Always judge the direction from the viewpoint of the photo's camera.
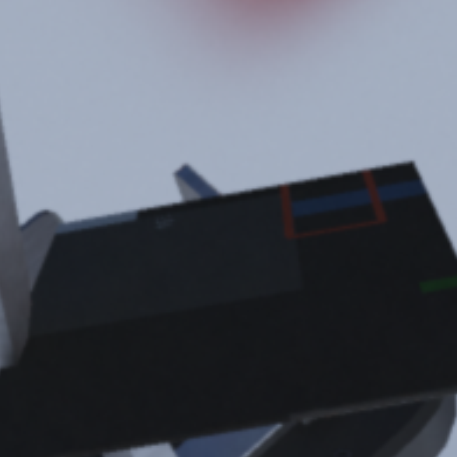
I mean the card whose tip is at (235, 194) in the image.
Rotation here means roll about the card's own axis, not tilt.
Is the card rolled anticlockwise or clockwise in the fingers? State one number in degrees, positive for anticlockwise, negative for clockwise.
10
